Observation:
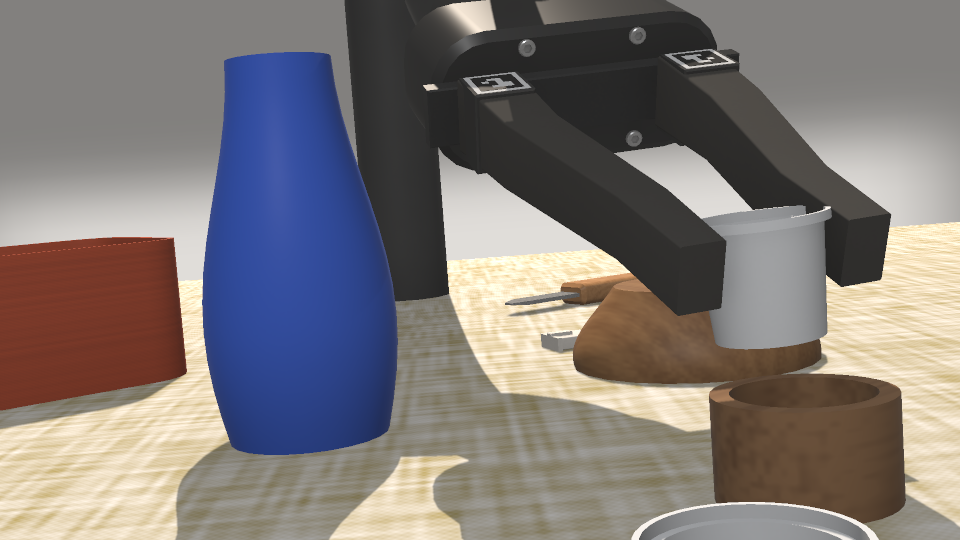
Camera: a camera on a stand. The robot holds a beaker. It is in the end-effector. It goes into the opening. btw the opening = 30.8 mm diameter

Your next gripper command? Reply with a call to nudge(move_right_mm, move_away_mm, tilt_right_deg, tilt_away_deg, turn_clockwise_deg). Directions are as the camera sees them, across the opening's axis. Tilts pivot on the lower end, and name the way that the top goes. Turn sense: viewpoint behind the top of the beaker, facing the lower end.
nudge(6.0, -1.3, 4, 2, 0)
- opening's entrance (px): x=802, y=391
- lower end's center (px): x=770, y=336
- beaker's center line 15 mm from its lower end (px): x=762, y=268
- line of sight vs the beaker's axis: 78.6°
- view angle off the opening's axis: 77.9°
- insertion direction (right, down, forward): [0.07, 0.99, 0.09]
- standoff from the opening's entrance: 11.8 mm
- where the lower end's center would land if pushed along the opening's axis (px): x=773, y=390
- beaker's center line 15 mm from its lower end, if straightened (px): x=767, y=267
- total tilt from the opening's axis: 4.1°
